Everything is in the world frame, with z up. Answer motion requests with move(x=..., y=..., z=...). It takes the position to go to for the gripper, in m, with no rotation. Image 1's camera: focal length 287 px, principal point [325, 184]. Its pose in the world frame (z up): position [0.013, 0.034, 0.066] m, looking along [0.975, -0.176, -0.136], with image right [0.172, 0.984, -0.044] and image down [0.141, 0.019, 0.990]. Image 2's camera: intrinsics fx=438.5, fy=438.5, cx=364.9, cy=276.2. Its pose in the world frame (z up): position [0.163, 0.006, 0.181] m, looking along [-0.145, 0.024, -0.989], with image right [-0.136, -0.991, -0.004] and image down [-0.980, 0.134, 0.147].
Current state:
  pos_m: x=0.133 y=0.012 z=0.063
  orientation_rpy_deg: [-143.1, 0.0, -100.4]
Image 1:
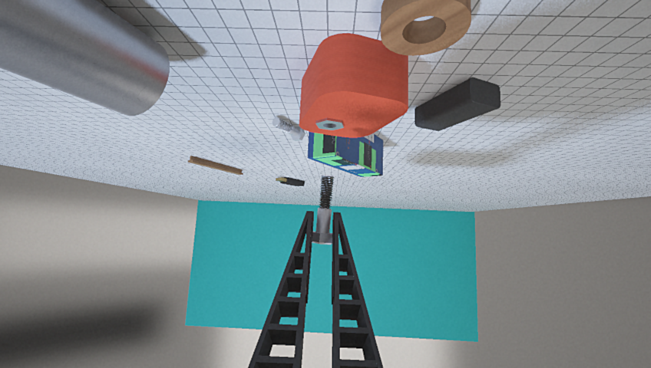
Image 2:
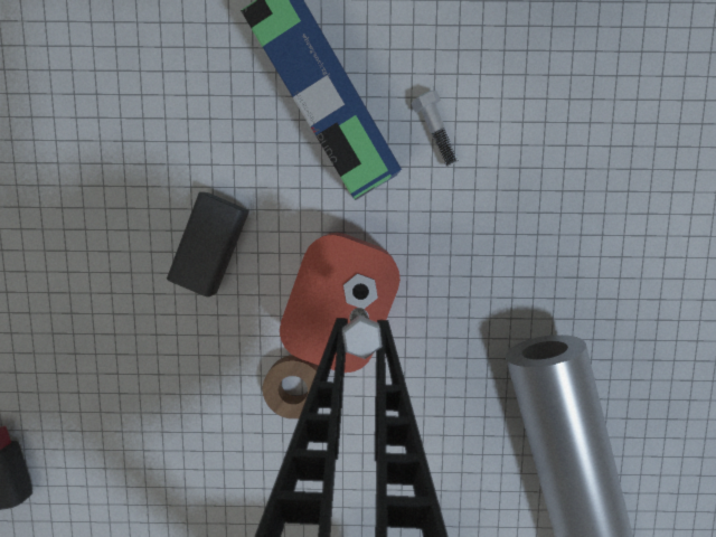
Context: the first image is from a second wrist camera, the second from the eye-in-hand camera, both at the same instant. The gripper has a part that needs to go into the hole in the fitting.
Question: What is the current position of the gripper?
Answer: x=0.133 y=0.012 z=0.063
